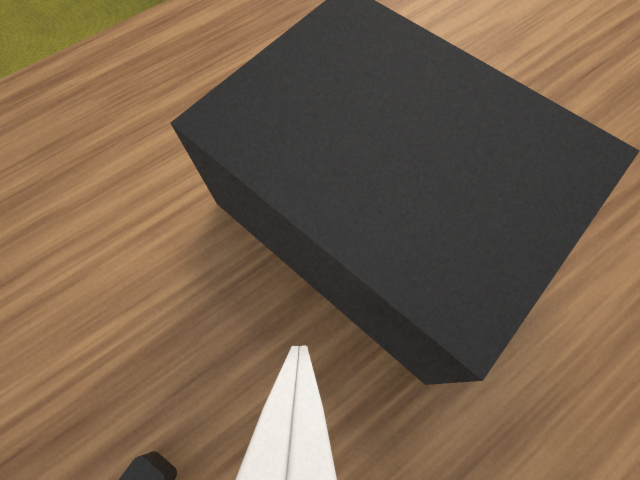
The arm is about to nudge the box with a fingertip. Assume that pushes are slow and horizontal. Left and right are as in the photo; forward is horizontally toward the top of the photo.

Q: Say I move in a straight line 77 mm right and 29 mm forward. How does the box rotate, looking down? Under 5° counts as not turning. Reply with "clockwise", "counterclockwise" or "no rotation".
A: counterclockwise

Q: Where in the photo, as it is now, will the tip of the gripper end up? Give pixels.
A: (480, 279)

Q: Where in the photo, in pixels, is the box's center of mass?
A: (385, 182)

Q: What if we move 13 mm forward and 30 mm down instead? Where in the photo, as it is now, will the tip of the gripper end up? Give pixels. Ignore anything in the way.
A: (304, 328)

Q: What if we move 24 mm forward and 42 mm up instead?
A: (293, 261)
